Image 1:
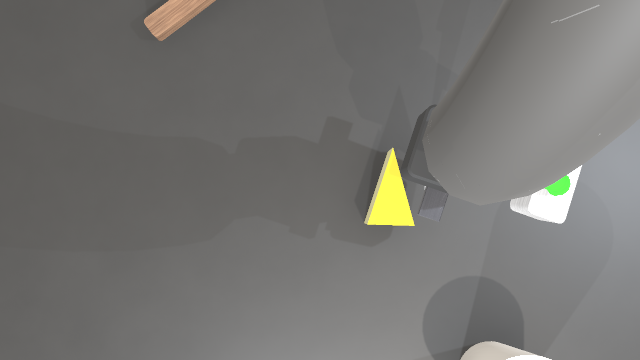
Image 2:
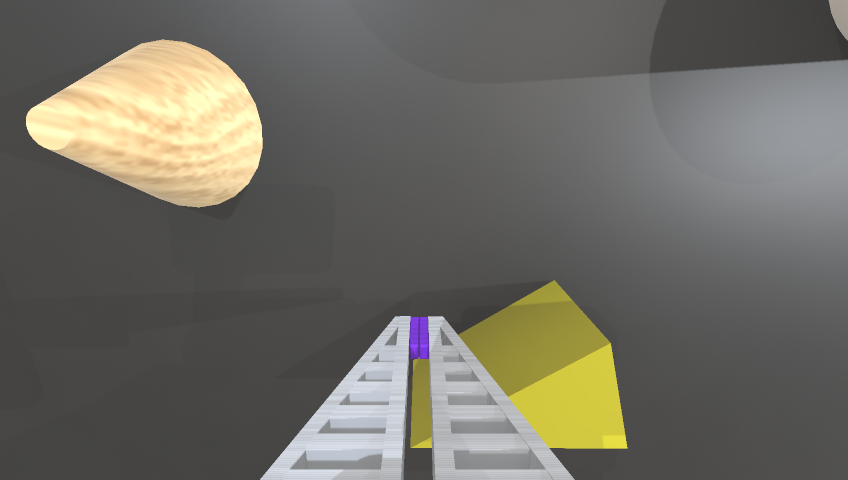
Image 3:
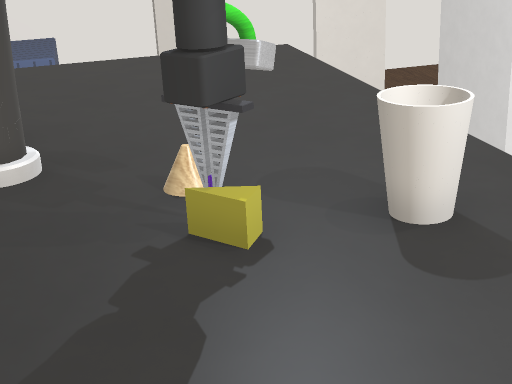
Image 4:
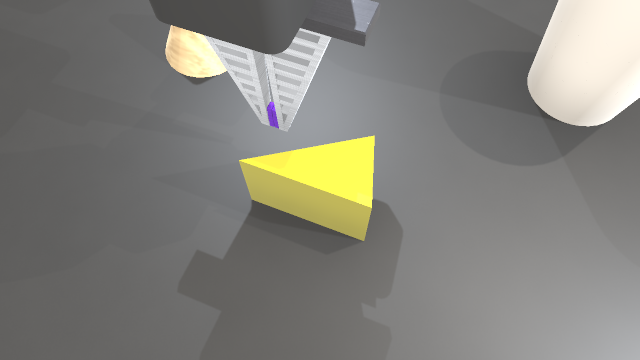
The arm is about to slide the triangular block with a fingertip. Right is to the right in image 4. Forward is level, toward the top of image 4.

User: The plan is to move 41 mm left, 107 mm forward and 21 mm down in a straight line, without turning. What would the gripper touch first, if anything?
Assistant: The cone
